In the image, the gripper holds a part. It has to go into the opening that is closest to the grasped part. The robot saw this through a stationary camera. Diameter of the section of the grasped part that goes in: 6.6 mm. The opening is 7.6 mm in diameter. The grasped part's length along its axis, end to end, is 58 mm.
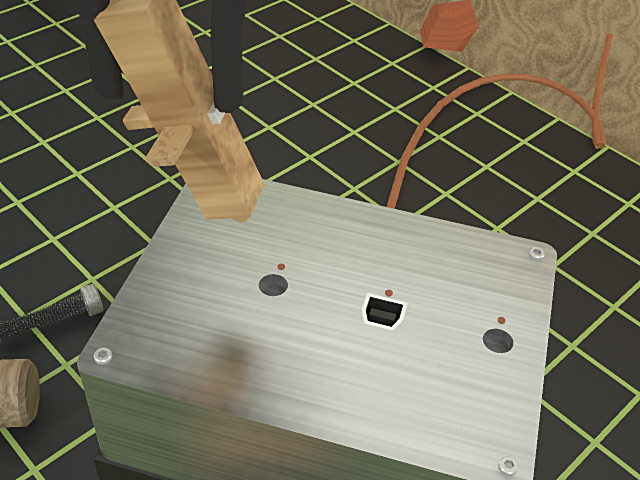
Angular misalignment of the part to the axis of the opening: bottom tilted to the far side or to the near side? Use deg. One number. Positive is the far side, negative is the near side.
-4
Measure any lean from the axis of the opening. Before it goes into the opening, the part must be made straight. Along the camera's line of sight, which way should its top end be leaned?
Toward the camera
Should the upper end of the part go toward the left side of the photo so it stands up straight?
No
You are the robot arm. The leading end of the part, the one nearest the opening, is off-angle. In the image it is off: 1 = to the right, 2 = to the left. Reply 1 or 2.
1
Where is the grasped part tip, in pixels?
(244, 218)
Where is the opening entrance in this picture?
(273, 285)
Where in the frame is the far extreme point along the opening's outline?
(273, 274)
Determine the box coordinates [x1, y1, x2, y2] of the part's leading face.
[237, 213, 250, 222]
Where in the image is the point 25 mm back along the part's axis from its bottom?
(200, 134)
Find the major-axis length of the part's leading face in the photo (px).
14
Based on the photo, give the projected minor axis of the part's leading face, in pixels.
8
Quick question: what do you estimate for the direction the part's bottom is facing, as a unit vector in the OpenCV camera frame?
[0.31, 0.70, 0.65]
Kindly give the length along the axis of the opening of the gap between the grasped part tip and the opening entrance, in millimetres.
23.9
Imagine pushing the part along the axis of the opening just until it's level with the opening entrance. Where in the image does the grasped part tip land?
(245, 285)
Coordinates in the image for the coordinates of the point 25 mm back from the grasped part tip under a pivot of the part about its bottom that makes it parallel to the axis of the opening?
(241, 133)
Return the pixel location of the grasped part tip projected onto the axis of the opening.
(273, 217)
